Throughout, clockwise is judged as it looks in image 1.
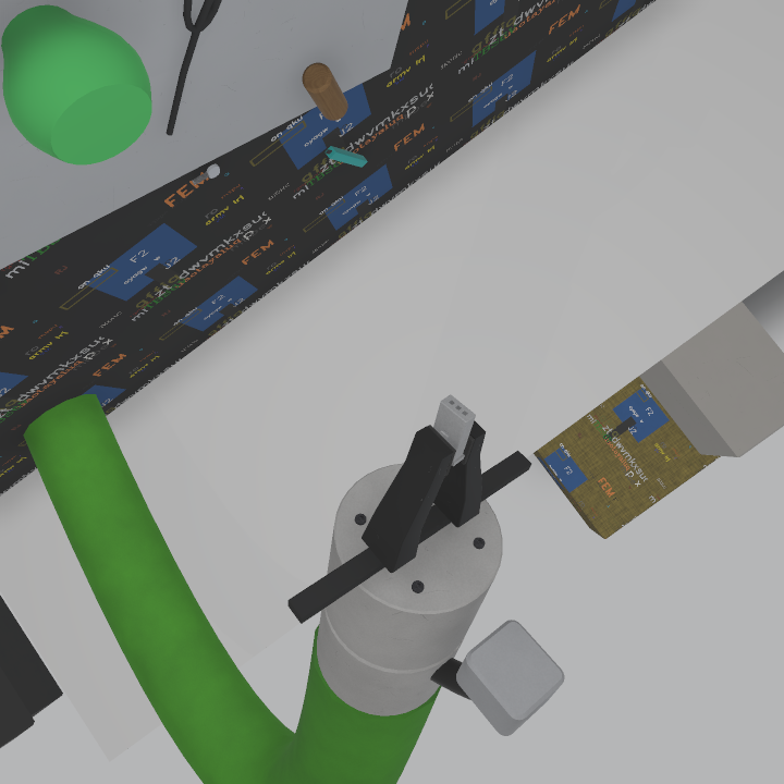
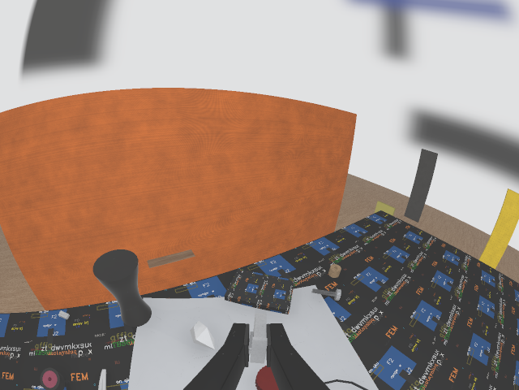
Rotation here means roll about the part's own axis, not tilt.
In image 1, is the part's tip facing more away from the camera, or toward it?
toward
